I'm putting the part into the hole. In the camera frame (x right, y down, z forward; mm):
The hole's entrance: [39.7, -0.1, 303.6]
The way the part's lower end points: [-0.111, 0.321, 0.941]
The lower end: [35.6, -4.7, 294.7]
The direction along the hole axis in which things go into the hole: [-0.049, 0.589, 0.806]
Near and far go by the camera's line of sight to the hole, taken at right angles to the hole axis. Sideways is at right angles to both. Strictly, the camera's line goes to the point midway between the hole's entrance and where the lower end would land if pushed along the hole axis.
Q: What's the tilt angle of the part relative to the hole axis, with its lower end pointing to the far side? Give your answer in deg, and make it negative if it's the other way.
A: 16
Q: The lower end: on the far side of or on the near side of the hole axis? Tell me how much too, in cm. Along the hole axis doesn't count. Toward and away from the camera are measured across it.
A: Near side, 0.27 cm
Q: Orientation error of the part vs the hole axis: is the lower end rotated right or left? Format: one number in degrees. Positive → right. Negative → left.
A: -8
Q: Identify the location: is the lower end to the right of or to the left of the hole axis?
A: Left
